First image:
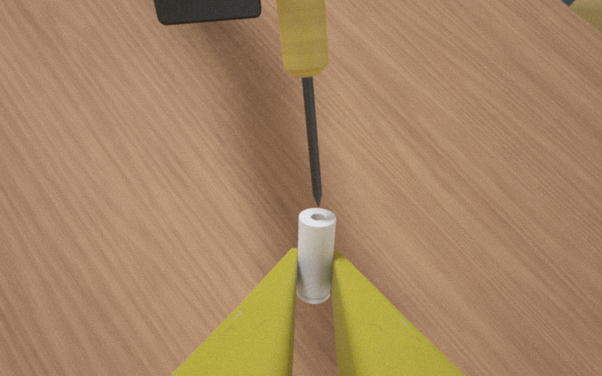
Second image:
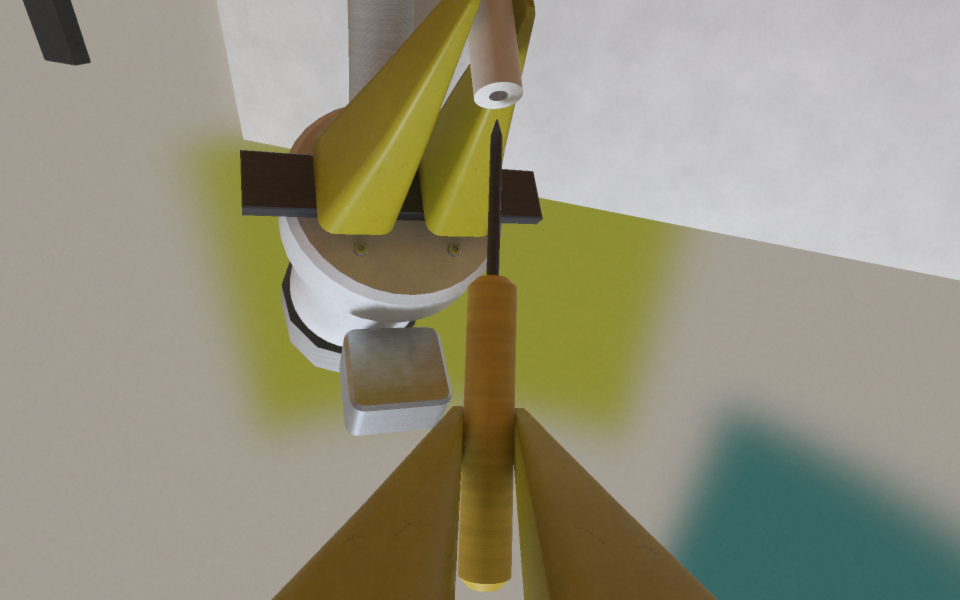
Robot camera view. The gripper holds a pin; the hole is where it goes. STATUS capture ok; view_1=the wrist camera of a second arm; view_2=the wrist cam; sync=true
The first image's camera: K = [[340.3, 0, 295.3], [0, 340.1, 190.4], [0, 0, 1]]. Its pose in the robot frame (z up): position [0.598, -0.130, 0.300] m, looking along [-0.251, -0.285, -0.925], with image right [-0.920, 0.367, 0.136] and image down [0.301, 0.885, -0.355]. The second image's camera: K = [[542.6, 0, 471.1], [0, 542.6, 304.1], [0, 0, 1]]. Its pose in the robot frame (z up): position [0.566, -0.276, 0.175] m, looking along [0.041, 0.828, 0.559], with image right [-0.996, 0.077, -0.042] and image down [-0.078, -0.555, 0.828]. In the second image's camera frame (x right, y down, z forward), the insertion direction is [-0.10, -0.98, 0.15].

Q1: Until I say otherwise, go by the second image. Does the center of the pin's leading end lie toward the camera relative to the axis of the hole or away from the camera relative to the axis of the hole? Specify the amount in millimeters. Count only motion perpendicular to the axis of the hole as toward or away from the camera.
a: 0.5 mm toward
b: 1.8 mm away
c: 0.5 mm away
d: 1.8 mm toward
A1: b

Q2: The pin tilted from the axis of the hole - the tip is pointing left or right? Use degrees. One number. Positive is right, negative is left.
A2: 7

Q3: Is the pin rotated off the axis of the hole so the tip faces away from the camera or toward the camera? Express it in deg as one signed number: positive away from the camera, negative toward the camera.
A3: 1
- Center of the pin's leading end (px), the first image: [318, 206]
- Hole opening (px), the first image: [317, 217]
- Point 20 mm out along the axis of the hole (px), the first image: [321, 153]
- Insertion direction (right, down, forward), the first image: [-0.02, 0.90, 0.43]
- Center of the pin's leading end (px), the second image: [496, 119]
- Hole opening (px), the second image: [498, 96]
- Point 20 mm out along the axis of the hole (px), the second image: [508, 180]
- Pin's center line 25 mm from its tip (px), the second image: [494, 226]
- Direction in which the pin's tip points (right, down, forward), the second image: [0.03, -0.99, 0.16]
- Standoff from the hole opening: 4.6 mm
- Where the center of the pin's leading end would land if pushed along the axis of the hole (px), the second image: [494, 100]
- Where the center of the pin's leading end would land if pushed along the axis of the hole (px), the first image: [317, 220]
